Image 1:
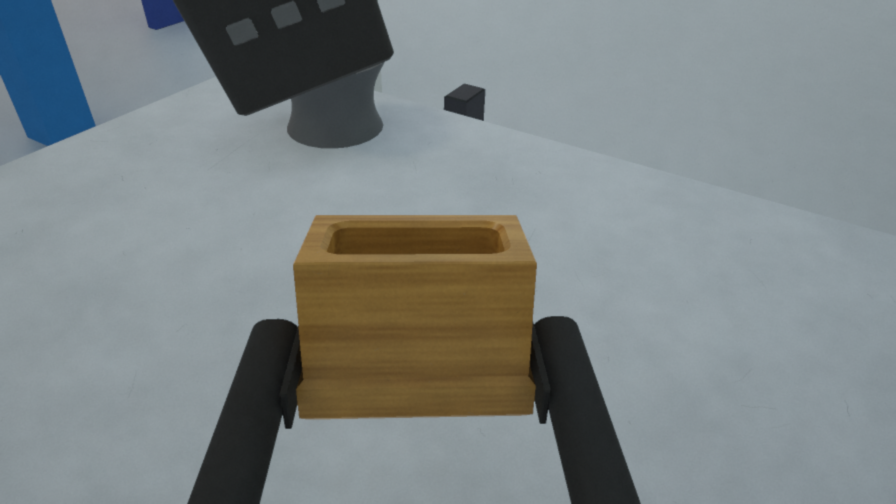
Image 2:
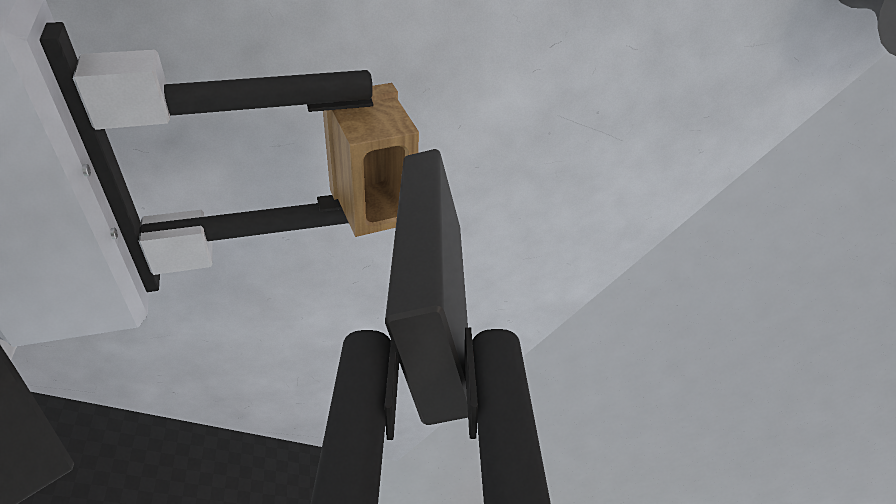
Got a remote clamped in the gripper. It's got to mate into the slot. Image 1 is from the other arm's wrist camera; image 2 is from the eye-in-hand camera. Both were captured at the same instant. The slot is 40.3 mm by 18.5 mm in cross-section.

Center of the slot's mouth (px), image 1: (416, 236)
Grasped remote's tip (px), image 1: (313, 75)
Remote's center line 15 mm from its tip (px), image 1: (285, 11)
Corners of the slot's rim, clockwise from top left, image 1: (334, 222), (497, 222), (507, 251), (323, 252)
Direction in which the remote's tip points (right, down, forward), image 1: [0.22, 0.67, 0.70]
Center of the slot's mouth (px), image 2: (385, 187)
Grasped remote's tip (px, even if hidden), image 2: (432, 194)
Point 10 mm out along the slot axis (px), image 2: (393, 201)
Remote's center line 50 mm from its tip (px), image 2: (432, 261)
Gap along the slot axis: 35.4 mm
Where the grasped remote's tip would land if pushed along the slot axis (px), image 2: (401, 142)
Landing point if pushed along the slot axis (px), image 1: (324, 225)

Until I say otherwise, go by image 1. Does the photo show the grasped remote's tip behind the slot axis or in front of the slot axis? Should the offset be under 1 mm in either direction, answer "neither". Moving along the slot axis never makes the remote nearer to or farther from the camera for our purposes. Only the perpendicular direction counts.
Behind

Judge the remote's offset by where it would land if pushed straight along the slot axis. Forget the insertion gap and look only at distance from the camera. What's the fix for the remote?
Move it toward the camera.

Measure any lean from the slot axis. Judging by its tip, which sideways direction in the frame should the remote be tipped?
Left

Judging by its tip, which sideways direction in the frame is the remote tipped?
Right

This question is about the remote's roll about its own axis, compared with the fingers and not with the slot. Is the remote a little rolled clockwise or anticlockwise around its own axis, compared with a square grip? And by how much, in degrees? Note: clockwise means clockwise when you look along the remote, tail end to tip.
Anticlockwise, 14°

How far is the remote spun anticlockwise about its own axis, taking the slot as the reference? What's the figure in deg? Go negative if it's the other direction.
+14

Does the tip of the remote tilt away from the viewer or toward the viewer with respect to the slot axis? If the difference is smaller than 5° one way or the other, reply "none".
Away

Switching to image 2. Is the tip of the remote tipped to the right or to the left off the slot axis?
Right

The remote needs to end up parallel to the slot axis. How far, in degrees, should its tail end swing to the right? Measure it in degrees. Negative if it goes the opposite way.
+14
